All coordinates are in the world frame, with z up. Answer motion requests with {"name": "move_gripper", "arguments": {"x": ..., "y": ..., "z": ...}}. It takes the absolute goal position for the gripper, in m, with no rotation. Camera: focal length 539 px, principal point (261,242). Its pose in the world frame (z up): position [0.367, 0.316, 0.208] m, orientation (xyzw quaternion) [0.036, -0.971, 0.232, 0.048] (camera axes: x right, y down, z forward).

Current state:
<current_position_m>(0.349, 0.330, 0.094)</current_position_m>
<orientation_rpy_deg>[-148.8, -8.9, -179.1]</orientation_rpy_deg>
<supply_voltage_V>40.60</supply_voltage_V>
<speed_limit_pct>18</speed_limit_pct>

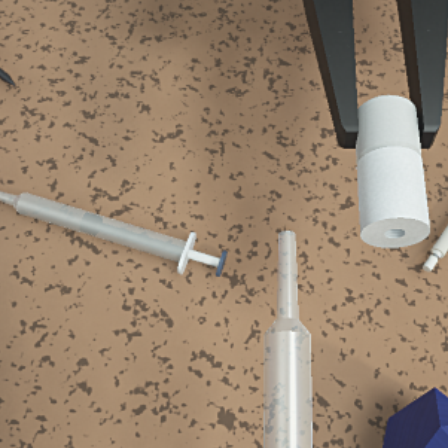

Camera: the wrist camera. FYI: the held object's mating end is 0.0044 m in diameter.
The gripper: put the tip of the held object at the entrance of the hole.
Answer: {"name": "move_gripper", "arguments": {"x": 0.322, "y": 0.323, "z": 0.085}}
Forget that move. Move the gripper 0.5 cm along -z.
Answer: {"name": "move_gripper", "arguments": {"x": 0.349, "y": 0.330, "z": 0.089}}
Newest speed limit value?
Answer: 18%
